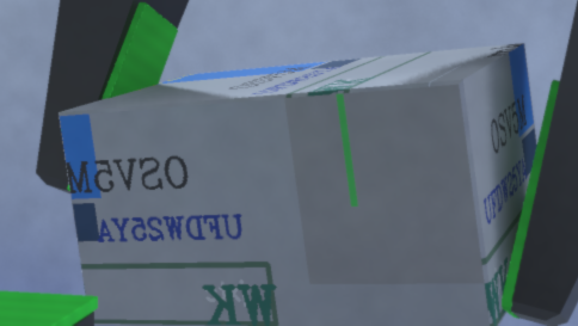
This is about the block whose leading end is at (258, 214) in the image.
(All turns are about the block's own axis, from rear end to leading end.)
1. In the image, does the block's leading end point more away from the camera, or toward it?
Toward
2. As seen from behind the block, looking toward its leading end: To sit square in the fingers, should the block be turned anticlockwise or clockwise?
Anticlockwise
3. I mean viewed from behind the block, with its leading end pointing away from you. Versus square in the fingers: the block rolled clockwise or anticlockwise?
Clockwise
